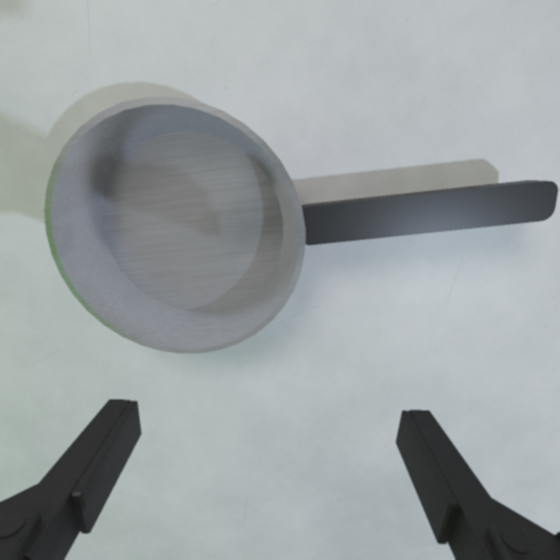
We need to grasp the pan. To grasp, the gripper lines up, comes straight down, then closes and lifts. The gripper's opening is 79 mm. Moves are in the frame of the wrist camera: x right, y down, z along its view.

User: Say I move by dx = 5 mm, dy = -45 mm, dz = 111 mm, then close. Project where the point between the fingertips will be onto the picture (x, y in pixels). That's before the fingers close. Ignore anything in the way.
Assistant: (283, 277)

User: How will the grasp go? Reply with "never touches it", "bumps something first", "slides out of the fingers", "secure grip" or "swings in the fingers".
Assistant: swings in the fingers

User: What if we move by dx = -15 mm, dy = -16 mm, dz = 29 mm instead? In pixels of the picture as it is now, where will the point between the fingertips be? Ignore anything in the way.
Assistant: (233, 348)

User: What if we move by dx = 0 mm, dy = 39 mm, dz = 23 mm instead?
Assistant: (271, 498)

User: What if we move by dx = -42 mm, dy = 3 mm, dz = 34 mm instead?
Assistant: (169, 392)

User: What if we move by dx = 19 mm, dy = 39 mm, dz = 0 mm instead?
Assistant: (333, 547)
